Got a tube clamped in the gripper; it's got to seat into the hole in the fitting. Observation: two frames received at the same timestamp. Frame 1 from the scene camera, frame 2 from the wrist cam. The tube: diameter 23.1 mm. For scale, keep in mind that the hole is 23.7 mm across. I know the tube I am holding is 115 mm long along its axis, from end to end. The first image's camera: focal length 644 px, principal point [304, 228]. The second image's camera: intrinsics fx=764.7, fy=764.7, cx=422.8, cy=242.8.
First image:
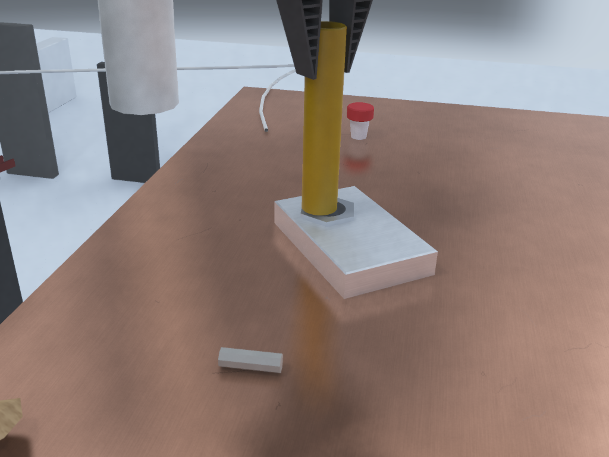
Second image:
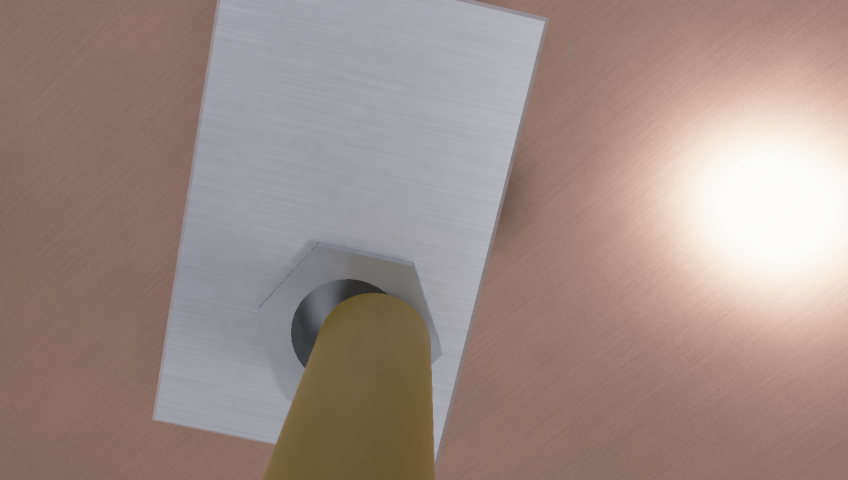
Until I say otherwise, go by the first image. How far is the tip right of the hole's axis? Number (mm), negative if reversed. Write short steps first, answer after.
Tip at [319, 207], hole at [327, 208]
Gap along the axis ≈ 1.3 mm
Pushed straight in, it lands at [319, 209]
Its miss has a component of 8.5 px left
Scale that way ≈ 1.53 px/mm
Offset = 8.5 / 1.53 = 5.6 mm
Answer: -5.6
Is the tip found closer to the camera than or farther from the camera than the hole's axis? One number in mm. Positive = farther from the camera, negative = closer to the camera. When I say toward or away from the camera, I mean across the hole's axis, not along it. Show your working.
The first image: tip at [319, 207], hole at [327, 208]
The second image: tip at [374, 347], hole at [348, 334]
Let g be the gap along the axis, d the offset away from the first image's camera, and s the offset to the right in the first image
s ≈ -5.5 mm
In the first image it looks 0.4 mm out along the axis: 0.89 g + 0.45 d = 0.4
In the second image it looks 1.1 mm out along the axis: 0.35 g + 0.85 d - 0.4 s = 1.1
Solving: g = 1.4 mm, d = -1.9 mm
Answer: -1.9
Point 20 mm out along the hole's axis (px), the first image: [329, 180]
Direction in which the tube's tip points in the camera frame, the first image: [-0.02, 0.88, 0.48]
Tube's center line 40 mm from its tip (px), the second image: [358, 440]
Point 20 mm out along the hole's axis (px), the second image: [337, 372]
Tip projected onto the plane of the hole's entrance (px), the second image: [374, 344]
